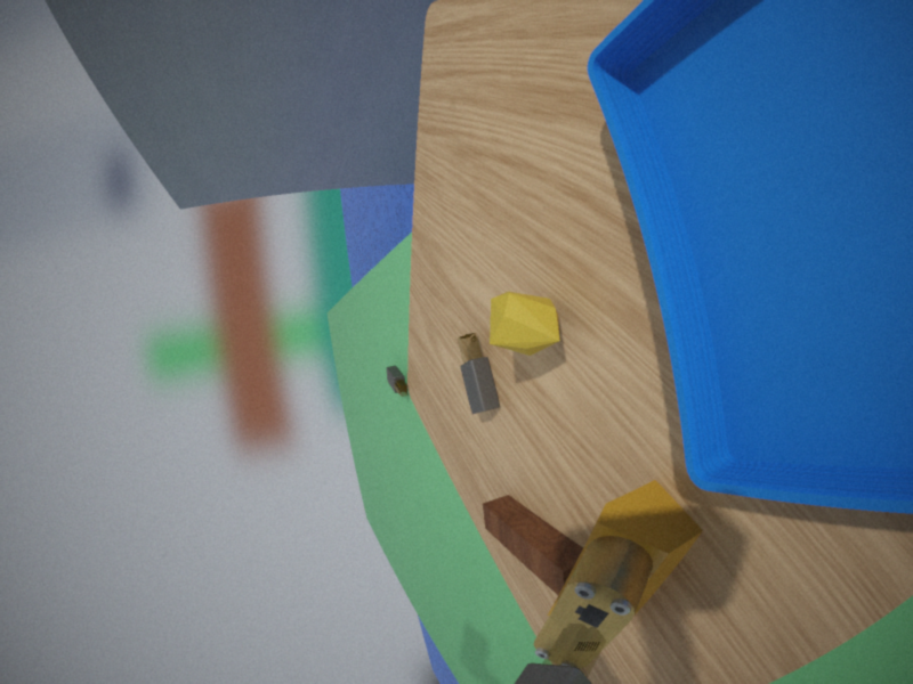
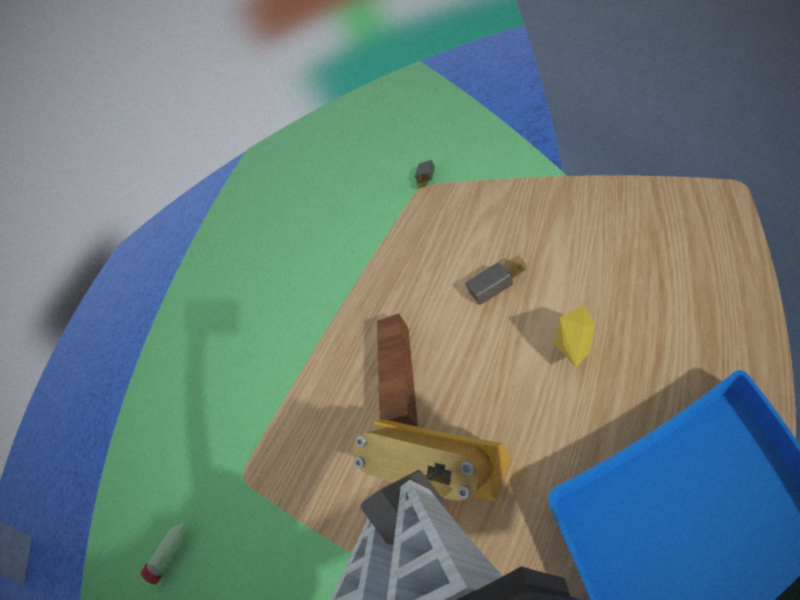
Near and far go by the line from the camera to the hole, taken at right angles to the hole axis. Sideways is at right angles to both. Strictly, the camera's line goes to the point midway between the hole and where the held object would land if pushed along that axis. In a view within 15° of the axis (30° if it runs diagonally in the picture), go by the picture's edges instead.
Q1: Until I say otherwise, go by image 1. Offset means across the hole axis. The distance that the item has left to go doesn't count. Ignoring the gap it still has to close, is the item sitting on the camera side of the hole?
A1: Yes
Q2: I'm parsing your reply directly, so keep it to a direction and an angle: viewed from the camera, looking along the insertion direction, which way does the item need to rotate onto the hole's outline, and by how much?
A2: counterclockwise 42°
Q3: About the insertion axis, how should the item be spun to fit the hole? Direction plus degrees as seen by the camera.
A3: CCW 42°
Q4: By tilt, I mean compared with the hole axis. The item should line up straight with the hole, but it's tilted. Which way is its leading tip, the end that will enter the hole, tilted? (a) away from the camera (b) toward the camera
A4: a
